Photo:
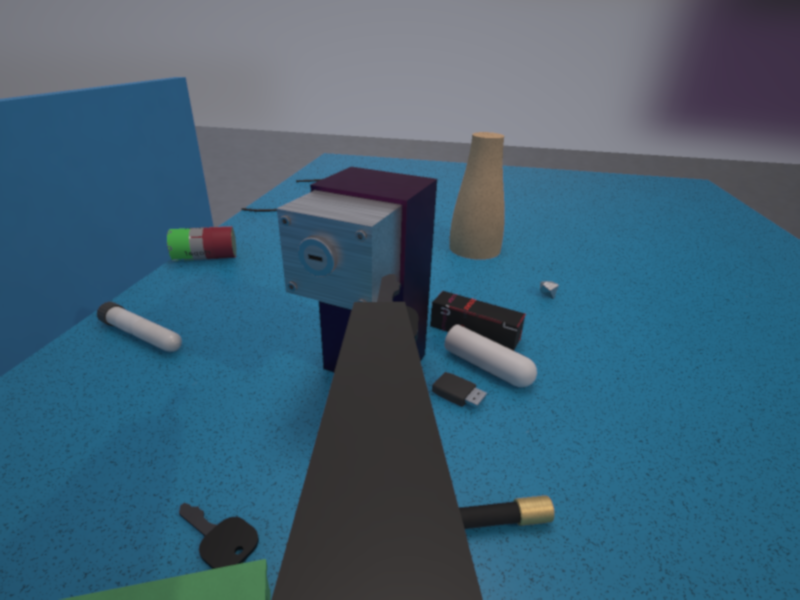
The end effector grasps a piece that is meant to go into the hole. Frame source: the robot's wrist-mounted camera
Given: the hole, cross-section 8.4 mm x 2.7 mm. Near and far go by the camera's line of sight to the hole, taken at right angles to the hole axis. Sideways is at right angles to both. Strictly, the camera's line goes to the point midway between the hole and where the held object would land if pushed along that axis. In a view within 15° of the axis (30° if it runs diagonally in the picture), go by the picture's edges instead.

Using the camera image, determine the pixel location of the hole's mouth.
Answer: [315, 257]
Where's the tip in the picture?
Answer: [392, 276]
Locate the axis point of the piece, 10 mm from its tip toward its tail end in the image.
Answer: [390, 288]
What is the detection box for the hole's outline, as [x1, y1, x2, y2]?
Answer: [308, 254, 322, 261]
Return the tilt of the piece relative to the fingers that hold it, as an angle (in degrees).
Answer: 6
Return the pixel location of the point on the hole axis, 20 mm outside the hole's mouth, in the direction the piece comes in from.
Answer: [292, 273]
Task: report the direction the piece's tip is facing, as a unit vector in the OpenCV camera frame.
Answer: [0.06, -0.51, 0.86]
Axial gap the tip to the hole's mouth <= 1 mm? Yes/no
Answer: No
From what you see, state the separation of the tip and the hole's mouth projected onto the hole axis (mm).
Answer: 26.3
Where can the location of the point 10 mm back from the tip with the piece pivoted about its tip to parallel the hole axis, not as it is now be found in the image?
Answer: [381, 286]
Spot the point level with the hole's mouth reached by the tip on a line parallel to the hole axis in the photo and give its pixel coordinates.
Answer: [415, 252]
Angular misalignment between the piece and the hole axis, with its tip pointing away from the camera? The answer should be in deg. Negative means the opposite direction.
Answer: +14
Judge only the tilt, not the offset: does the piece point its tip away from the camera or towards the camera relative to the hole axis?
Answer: Away
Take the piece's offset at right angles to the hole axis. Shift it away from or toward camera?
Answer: Away
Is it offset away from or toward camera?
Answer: Toward
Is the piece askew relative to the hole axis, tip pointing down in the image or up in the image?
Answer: Up
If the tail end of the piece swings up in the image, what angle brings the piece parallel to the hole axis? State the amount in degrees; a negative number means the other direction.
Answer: +15
